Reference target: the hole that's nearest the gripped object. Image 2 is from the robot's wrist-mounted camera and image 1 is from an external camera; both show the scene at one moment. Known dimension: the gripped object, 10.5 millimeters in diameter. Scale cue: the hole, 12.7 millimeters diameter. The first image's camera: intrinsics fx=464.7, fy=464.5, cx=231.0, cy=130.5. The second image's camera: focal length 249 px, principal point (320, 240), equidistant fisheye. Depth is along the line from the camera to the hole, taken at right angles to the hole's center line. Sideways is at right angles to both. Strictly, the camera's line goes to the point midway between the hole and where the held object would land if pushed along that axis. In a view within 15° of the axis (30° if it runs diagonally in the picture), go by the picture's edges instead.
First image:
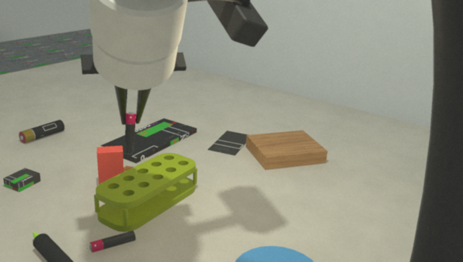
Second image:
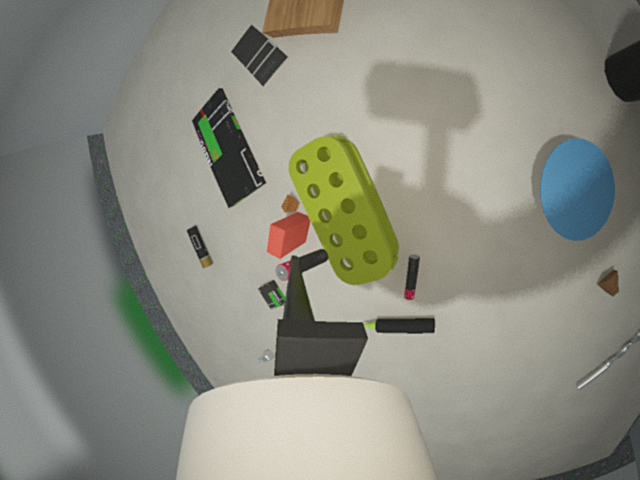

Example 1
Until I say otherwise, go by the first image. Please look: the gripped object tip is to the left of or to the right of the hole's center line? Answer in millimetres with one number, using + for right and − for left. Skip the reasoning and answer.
1.4
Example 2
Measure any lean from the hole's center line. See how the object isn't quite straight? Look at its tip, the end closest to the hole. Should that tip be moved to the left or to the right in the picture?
Right
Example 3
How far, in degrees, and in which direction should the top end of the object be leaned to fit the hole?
5° to the left
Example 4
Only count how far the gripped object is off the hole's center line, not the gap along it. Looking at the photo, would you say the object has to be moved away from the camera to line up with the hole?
Yes
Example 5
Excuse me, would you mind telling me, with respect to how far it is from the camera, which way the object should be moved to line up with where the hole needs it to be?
Farther from the camera
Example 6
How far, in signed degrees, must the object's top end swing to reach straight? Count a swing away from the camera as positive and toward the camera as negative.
-9°
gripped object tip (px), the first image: (129, 152)
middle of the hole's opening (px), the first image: (128, 178)
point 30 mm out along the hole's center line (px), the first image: (127, 154)
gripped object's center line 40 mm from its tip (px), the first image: (130, 116)
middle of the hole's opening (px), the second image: (336, 240)
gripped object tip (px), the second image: (322, 255)
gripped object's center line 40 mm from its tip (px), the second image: (285, 271)
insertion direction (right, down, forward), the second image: [0.45, -0.32, 0.83]
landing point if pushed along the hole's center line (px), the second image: (340, 240)
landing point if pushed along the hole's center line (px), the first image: (130, 179)
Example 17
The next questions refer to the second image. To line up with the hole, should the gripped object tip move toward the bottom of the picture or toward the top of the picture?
up
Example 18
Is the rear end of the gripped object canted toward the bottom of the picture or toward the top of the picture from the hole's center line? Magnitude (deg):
up, 10°
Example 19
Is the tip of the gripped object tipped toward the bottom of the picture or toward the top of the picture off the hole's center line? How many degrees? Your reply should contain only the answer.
down, 10°
